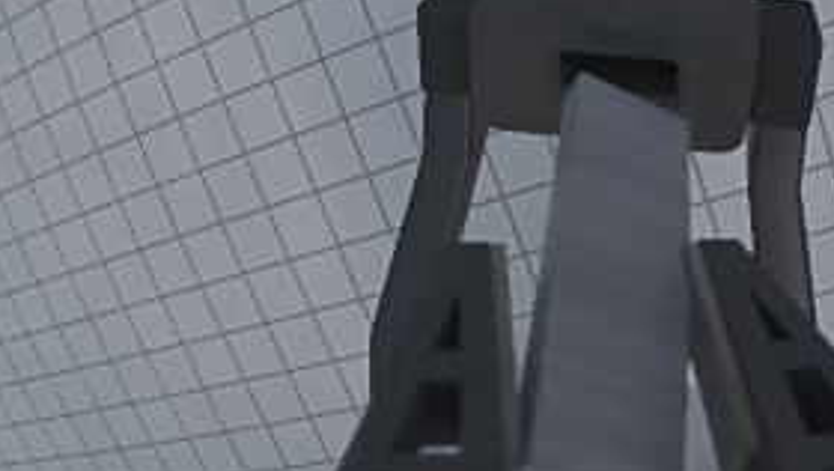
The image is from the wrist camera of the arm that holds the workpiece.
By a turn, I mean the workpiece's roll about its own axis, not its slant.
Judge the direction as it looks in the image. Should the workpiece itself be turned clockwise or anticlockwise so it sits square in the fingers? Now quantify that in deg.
Anticlockwise, 21.4°

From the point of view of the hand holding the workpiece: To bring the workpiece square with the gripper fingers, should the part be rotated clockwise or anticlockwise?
Anticlockwise
